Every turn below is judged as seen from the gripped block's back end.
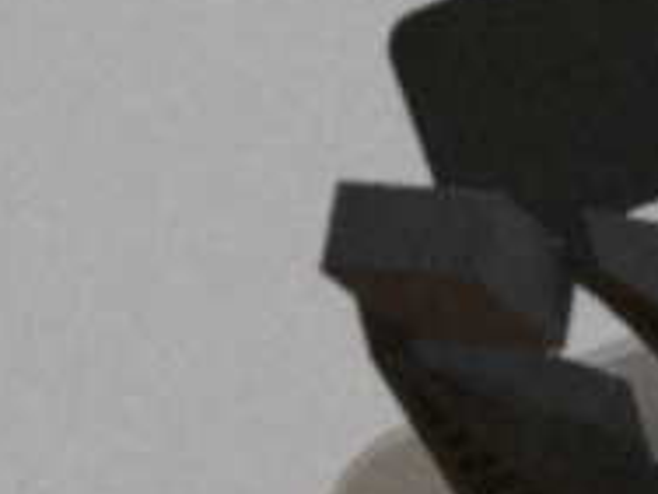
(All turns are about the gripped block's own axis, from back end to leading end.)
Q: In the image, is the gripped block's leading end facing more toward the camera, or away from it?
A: Toward

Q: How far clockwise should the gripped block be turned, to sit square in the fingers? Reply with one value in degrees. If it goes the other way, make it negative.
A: +25

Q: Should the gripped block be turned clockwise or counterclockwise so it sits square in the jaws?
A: Clockwise
